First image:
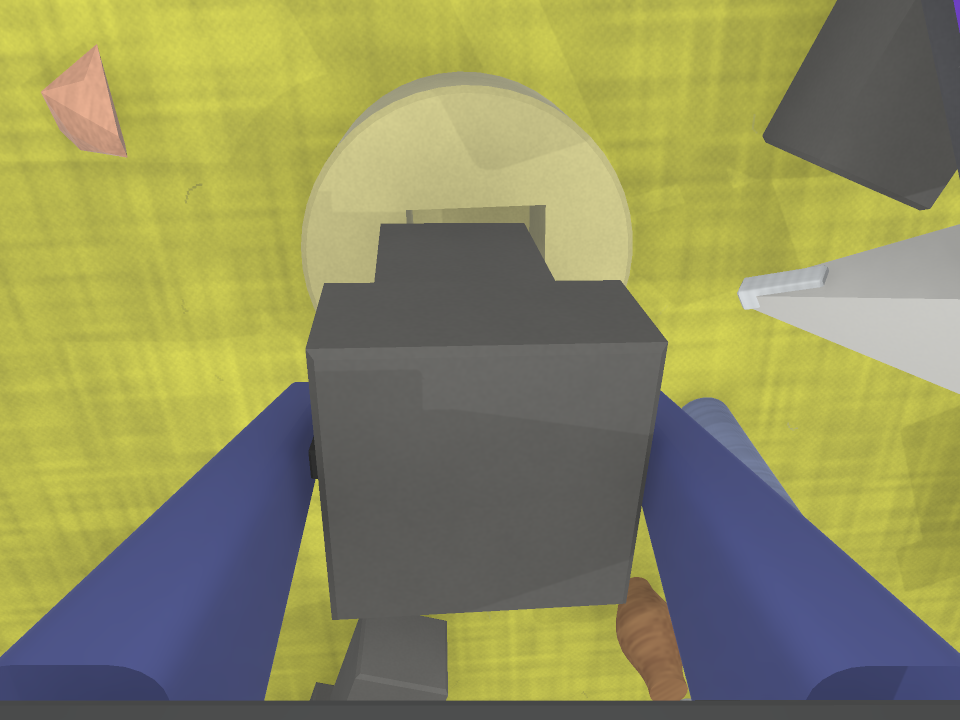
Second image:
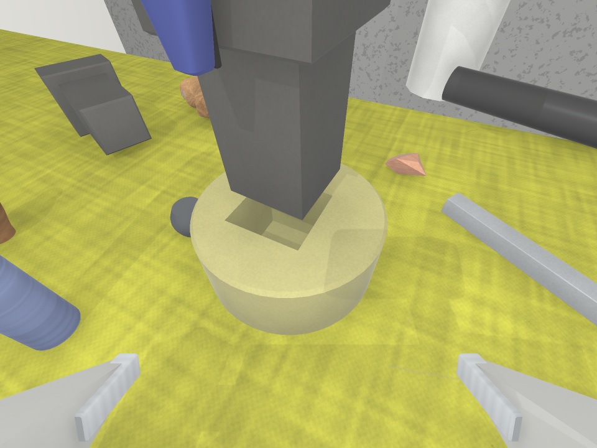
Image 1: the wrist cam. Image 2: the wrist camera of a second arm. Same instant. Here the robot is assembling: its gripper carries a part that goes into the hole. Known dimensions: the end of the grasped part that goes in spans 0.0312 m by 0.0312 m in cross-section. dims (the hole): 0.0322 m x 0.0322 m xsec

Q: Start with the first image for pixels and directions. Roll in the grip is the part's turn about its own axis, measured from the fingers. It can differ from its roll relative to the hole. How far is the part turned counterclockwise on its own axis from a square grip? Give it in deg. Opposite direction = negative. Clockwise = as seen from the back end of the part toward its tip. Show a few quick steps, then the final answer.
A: Across its tip, its midline runs from [388, 289] to [514, 287]
Square in the fingers, that would run from [388, 289] to [514, 287]
So it's rolled about 0°
Answer: 0

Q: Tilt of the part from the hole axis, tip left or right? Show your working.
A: Tip at [452, 288]
50 mm back along its center line: [470, 398]
If it were straight, that would be at [458, 398]
The difference has a component of 12.1 px right
At about 6.05 px/mm, that's 12.1 / 6.05 = 2.0 mm
Its back end leans asin(2.0 / 50) = 2° that way, so its tip points left
Answer: left

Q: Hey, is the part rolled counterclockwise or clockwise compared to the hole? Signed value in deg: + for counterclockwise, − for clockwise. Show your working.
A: Across its tip, its midline runs from [388, 289] to [514, 287]
Matched to the hole, that would run from [388, 292] to [514, 284]
So it's rolled about 3° clockwise
Answer: -3

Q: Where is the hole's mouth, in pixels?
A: [477, 273]

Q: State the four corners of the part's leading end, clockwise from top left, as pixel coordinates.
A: [386, 227], [517, 226], [511, 344], [390, 346]

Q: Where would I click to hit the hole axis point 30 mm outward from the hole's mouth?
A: [485, 325]

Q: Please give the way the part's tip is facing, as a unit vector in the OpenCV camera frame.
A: [-0.10, -0.45, 0.89]

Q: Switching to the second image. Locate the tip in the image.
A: [287, 181]

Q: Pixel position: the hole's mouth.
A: [280, 207]

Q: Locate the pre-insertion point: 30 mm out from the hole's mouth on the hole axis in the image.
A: [275, 141]

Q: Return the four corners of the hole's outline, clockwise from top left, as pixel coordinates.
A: [267, 174], [332, 195], [297, 250], [224, 220]

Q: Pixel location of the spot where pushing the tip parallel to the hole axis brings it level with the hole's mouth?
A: [288, 198]

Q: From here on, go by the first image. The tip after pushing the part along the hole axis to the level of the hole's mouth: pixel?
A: [451, 275]

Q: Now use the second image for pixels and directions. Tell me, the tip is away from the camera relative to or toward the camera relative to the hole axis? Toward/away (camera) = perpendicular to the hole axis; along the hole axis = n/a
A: away

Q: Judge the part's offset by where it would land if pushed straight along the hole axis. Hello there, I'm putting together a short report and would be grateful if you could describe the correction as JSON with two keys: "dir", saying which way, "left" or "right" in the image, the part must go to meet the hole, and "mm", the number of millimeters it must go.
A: {"dir": "left", "mm": 3.2}

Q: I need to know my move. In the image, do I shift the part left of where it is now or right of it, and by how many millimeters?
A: Left of it, 3.2 mm
